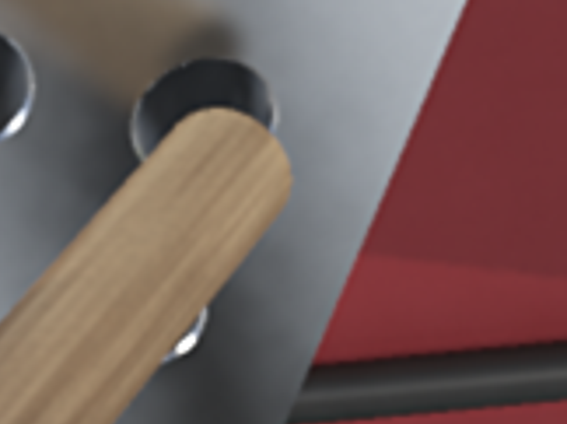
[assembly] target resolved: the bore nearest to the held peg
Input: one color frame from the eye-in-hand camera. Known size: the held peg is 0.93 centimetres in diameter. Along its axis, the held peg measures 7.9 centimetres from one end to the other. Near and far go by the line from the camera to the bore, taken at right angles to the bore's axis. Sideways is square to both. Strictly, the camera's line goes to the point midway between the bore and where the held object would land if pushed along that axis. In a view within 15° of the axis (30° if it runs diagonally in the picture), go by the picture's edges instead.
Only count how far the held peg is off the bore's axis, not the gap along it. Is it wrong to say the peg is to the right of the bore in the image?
No
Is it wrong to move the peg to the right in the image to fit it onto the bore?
Yes
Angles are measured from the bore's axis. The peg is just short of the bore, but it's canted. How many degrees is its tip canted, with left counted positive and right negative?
-31°
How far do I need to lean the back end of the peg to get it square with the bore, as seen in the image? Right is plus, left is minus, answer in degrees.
31°
